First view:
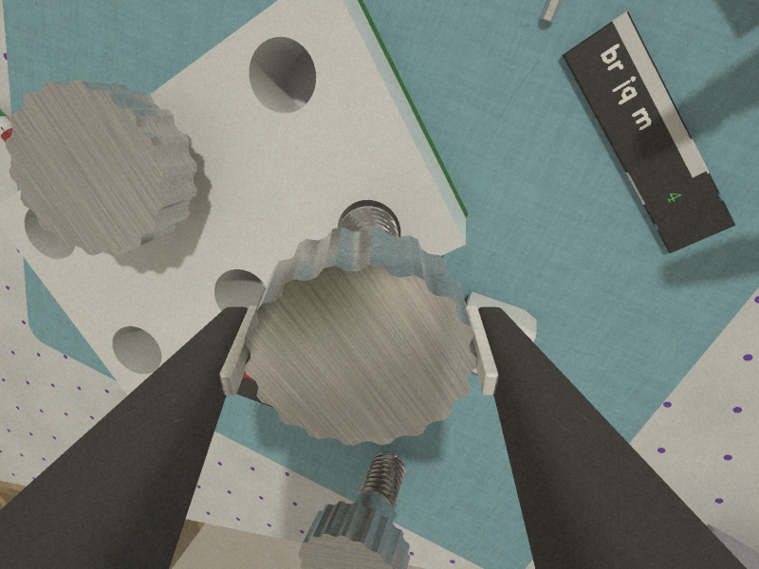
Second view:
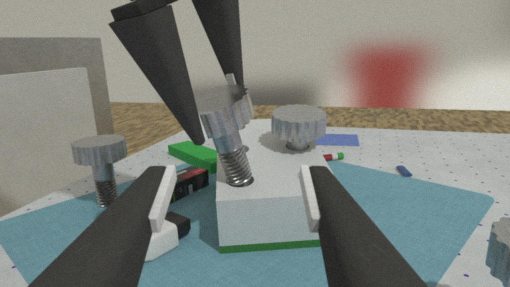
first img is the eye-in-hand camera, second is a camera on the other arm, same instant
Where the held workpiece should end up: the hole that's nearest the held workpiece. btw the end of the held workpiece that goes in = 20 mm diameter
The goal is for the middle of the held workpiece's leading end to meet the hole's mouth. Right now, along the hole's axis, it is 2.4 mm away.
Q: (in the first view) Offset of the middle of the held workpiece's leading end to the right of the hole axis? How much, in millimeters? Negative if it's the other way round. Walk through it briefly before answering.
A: Tip at [368, 233], hole at [368, 232]
Gap along the axis ≈ 2.4 mm
Pushed straight in, it lands at [369, 231]
Its miss has a component of 1.2 px to the right
Scale that way ≈ 2.97 px/mm
Offset = 1.2 / 2.97 = 0.4 mm
So: 0.4
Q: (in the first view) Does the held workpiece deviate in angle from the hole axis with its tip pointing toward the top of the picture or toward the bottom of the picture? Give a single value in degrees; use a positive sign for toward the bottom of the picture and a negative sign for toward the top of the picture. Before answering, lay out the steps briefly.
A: Tip at [368, 233]
50 mm back along its center line: [363, 323]
If it were straight, that would be at [326, 286]
The difference has a component of 36.6 px toward the bottom of the picture
At about 4.0 px/mm, that's 36.6 / 4.0 = 9.2 mm
Its tail end leans asin(9.2 / 50) = 11° that way, so its tip points toward the top of the picture
So: -11
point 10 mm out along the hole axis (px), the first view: [362, 239]
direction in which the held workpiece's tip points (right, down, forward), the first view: [0.00, -0.51, 0.86]
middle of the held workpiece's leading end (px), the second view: [239, 177]
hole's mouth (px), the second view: [240, 180]
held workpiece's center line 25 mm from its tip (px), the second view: [230, 149]
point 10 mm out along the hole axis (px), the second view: [239, 168]
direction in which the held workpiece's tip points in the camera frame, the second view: [0.26, 0.84, 0.47]
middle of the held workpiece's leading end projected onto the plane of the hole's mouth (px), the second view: [240, 180]
